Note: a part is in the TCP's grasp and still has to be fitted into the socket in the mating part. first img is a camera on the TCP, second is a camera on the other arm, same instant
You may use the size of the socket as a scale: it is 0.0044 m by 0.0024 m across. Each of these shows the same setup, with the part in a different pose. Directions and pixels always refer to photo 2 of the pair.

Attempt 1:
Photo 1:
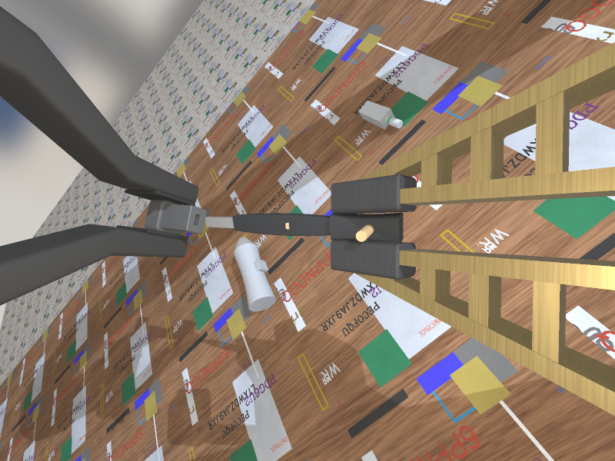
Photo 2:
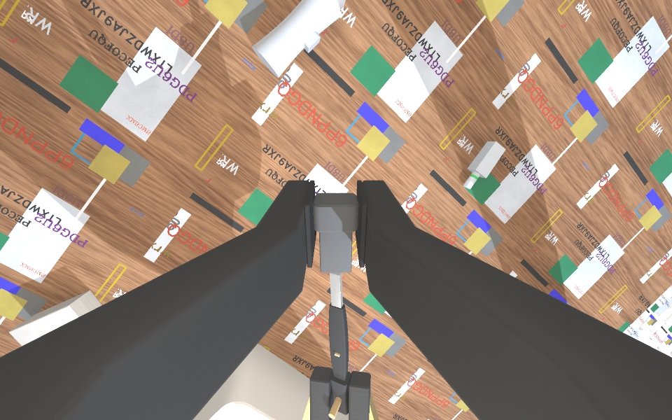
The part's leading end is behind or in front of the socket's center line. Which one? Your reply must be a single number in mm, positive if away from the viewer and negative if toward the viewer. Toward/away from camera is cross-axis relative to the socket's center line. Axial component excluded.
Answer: 1.4

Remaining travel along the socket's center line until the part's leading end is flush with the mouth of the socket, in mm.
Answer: 3.9 mm

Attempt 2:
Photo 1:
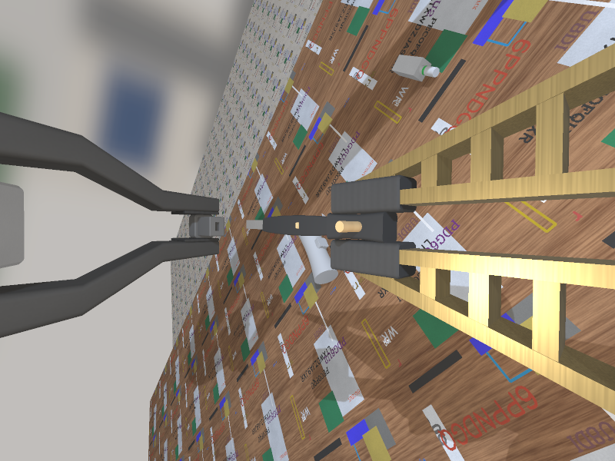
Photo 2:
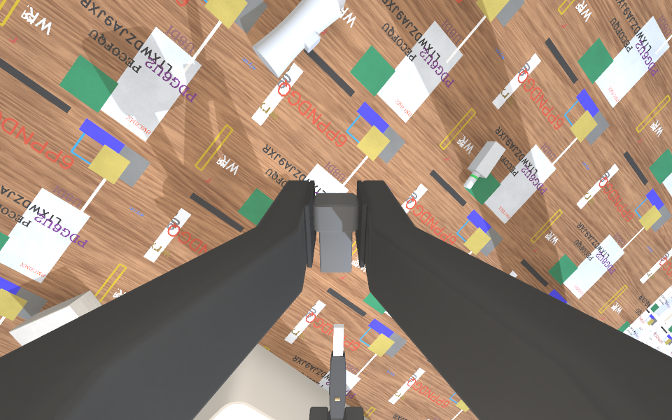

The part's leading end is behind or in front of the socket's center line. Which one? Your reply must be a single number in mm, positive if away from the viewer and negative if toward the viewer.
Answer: 1.0

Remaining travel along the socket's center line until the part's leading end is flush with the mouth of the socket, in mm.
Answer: 27.9 mm

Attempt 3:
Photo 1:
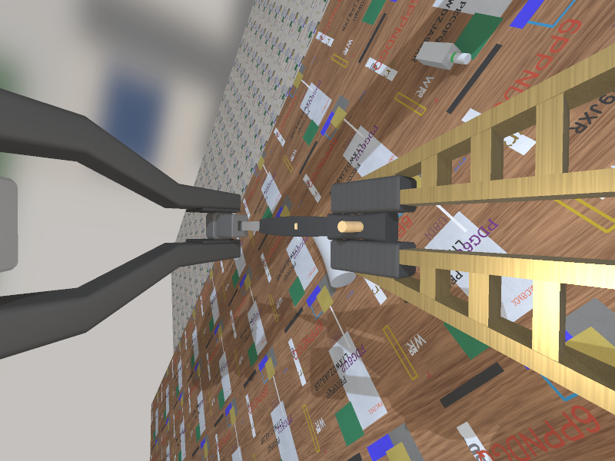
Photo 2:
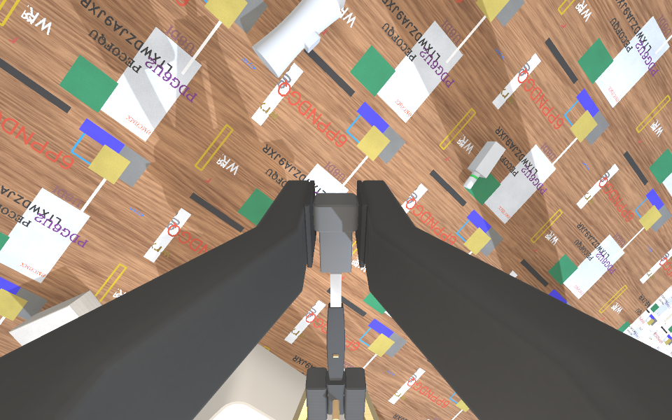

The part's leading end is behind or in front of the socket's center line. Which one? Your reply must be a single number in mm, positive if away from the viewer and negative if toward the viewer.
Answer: 0.0

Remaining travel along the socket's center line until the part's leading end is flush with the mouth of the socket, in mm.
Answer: 2.7 mm

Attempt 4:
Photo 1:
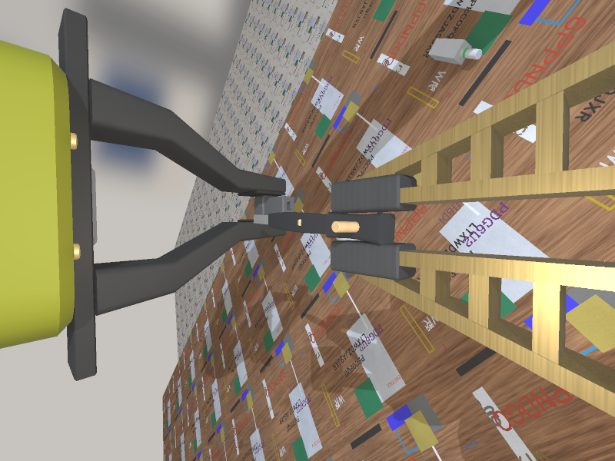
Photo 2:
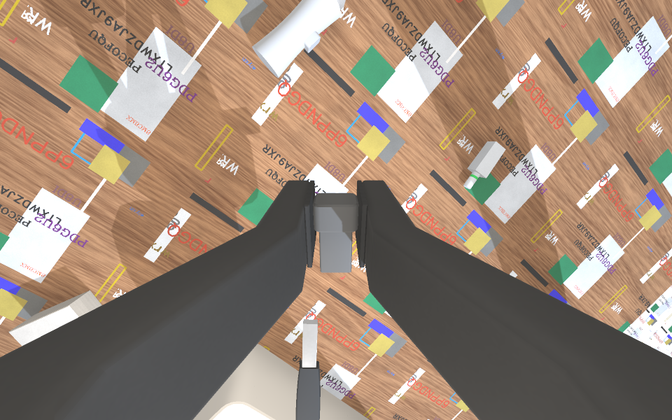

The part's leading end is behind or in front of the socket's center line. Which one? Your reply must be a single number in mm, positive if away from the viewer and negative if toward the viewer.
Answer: -21.3

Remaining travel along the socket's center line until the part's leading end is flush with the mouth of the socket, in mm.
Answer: 2.2 mm

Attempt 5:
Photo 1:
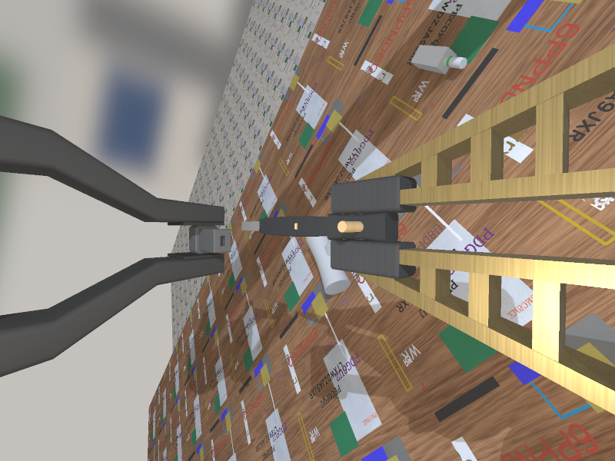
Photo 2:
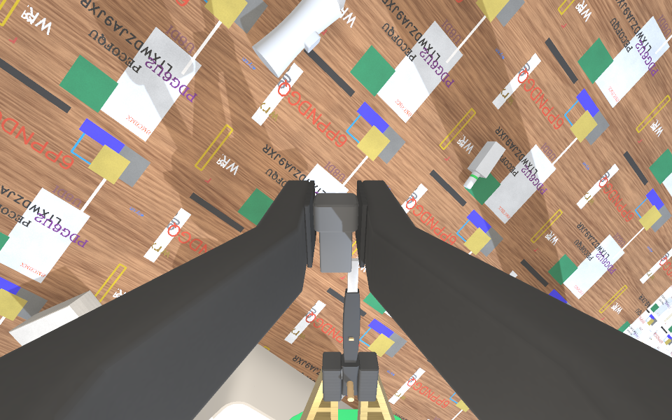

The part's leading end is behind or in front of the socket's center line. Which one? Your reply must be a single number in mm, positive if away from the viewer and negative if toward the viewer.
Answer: 8.5

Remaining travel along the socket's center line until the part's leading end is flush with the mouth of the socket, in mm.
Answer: 3.0 mm
